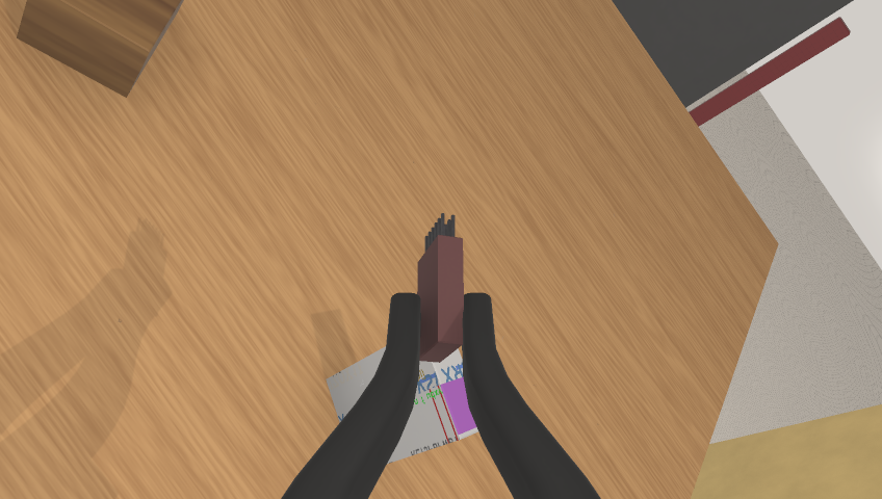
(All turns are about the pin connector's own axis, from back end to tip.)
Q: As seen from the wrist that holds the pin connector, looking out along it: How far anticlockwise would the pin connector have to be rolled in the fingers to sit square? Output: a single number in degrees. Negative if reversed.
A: 18

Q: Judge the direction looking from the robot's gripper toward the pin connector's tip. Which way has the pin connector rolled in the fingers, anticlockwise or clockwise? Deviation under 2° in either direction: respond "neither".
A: Clockwise

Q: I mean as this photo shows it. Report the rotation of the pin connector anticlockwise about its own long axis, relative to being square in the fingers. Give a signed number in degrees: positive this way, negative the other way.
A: -18

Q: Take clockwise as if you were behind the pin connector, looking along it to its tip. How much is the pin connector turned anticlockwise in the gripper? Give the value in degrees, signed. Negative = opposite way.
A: -18

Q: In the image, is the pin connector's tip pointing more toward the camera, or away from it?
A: Away
